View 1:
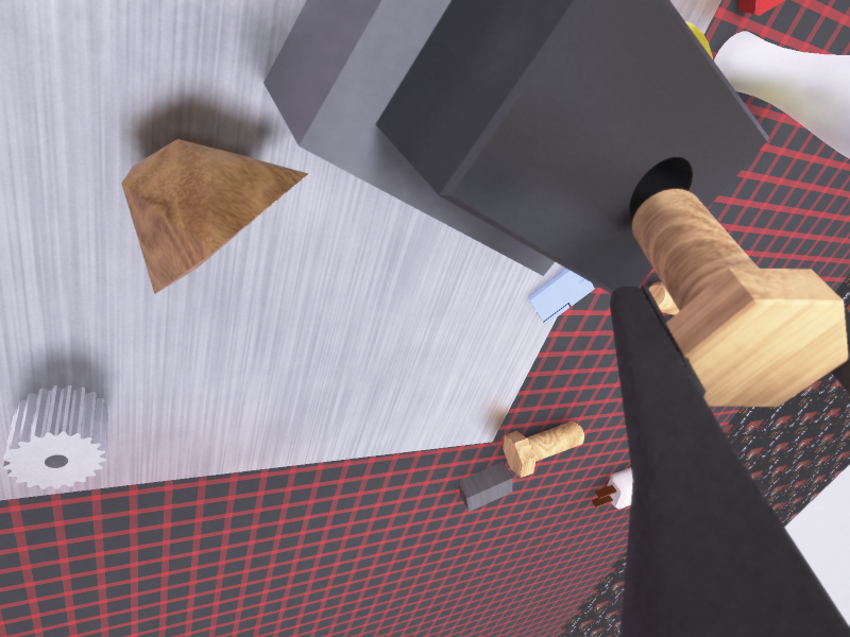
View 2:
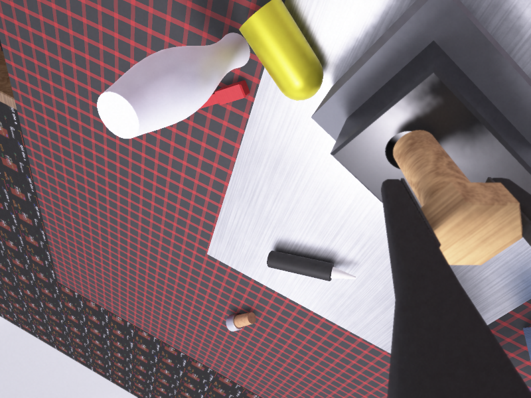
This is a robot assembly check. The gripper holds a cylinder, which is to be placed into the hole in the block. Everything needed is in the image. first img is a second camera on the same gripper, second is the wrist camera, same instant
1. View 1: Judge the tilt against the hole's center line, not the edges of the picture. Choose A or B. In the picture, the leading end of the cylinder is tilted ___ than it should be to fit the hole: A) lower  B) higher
B
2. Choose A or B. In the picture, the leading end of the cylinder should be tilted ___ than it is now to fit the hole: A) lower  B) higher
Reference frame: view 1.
A
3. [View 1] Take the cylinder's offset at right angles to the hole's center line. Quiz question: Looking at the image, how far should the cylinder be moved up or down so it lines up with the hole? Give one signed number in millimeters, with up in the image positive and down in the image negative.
+4 mm
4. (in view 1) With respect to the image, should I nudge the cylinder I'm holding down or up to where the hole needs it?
up
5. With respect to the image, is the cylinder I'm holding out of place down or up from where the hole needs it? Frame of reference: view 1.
down
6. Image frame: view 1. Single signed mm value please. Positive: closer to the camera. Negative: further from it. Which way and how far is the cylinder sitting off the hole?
-2
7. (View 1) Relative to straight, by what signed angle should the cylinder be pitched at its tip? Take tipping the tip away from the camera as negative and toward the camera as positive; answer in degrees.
+19°
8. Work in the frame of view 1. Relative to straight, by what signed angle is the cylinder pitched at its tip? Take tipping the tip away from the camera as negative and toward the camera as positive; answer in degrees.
-19°
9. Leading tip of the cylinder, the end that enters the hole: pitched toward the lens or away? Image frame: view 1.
Away
